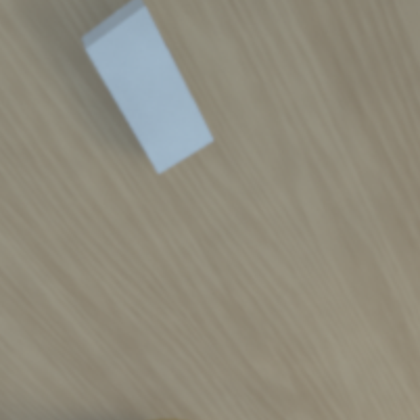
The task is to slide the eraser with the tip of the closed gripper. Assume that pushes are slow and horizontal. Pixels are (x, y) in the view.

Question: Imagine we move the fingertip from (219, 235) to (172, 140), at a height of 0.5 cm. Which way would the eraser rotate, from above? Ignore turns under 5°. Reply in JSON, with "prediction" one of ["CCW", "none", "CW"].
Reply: {"prediction": "none"}
